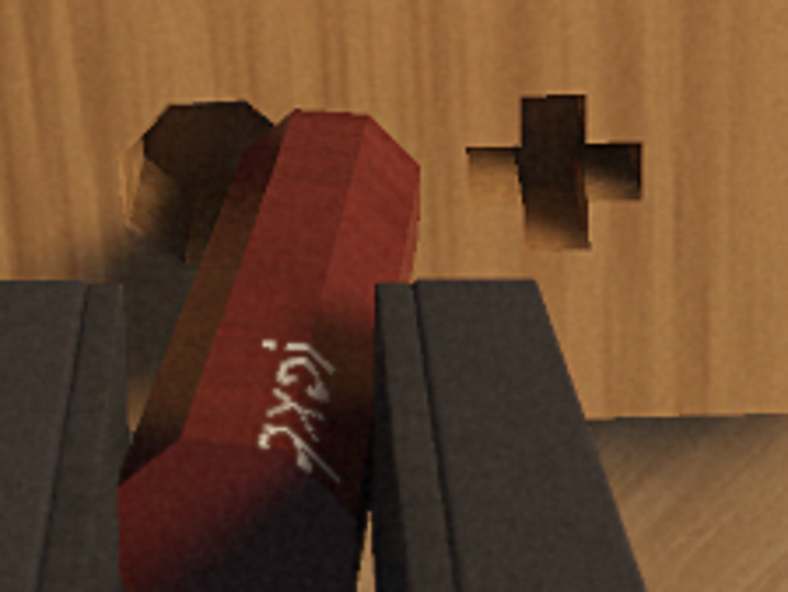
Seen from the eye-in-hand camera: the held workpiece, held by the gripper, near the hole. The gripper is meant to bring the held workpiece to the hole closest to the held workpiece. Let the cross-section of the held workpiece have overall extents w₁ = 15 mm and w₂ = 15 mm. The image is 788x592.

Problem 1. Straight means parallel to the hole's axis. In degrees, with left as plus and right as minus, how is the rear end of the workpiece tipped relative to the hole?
+7°
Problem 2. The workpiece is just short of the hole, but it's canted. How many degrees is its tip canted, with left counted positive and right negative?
-7°
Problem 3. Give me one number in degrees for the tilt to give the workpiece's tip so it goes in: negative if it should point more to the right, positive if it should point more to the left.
+7°
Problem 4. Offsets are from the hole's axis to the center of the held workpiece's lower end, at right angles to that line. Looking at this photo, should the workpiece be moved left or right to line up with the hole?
It should be moved left.
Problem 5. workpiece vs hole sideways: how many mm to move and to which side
10.0 mm, left
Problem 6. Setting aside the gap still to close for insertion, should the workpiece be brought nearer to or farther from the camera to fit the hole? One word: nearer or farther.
farther
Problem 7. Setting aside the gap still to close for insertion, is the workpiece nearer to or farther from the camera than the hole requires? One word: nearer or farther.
nearer
